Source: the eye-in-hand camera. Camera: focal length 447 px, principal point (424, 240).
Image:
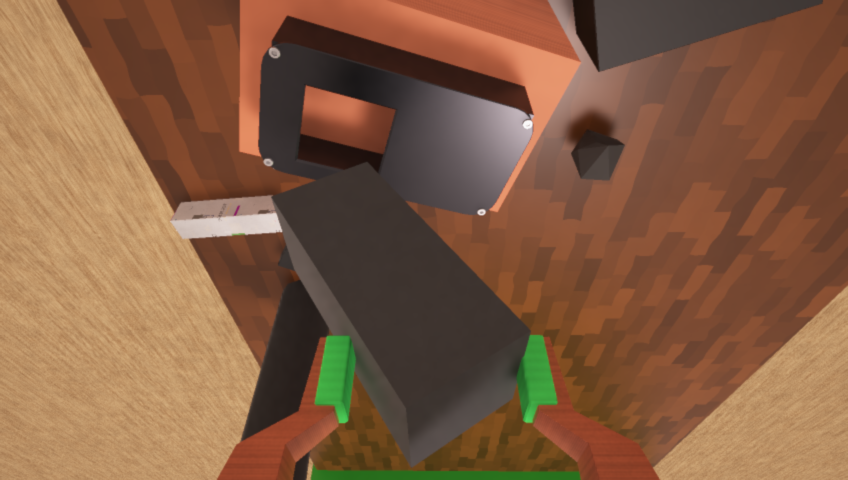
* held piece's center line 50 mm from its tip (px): (389, 297)
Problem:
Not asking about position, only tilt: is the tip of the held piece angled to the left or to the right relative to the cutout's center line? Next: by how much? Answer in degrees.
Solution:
left, 31 degrees
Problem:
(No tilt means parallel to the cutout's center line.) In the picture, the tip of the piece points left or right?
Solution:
left
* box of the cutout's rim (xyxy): [296, 86, 395, 179]
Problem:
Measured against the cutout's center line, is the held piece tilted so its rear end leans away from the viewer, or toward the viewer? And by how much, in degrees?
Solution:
toward, 13 degrees
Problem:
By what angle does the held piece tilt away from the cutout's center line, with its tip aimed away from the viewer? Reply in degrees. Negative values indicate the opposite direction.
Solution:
+13
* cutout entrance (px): (344, 136)
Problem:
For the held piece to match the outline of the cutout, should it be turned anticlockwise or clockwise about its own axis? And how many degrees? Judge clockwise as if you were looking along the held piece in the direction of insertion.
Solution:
clockwise, 17 degrees
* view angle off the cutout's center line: 34 degrees
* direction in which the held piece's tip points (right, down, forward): [-0.54, -0.58, 0.60]
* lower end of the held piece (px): (329, 217)
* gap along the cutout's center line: 47.8 mm
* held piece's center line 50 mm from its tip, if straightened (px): (305, 319)
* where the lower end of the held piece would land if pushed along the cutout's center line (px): (344, 150)
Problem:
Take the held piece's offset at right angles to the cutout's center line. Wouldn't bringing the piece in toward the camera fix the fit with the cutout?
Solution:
Yes
